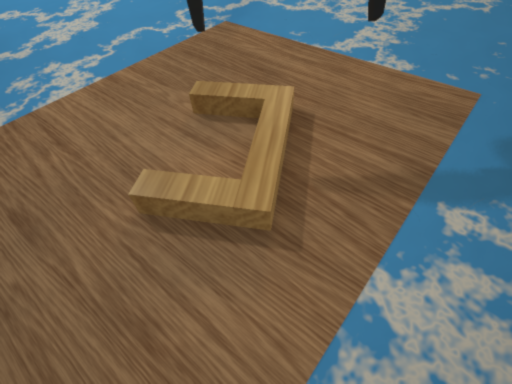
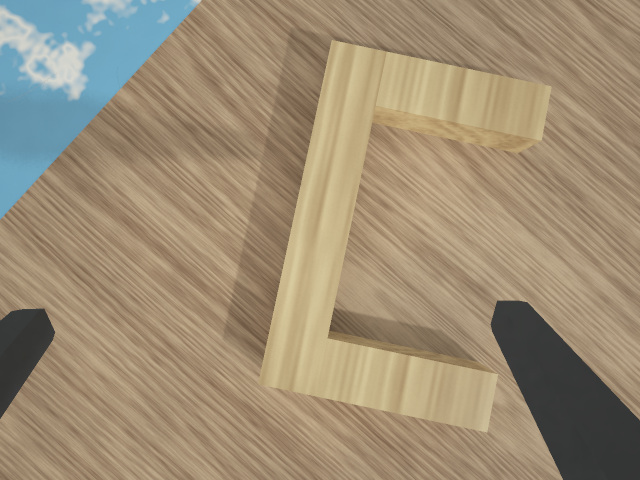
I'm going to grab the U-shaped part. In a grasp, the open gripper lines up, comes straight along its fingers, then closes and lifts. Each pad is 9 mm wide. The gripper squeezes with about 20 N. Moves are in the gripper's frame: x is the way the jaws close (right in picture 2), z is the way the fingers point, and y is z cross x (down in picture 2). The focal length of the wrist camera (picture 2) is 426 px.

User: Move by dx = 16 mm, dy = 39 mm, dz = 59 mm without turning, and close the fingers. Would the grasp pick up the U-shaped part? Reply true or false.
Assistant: true

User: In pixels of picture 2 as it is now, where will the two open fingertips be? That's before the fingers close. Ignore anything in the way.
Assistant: [201, 289] and [458, 285]

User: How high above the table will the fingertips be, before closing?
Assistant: 8 mm

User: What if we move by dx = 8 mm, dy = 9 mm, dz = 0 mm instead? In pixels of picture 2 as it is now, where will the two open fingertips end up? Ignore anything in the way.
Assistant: [95, 347] and [520, 339]

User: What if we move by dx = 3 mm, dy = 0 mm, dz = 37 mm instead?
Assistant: [123, 236] and [459, 230]
